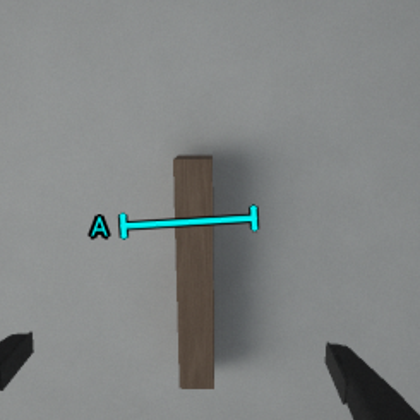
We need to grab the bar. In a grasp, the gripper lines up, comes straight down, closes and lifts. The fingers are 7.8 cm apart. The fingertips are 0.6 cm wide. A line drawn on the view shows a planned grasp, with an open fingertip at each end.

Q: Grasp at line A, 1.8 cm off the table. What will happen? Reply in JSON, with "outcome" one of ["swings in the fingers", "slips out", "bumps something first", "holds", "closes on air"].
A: {"outcome": "holds"}
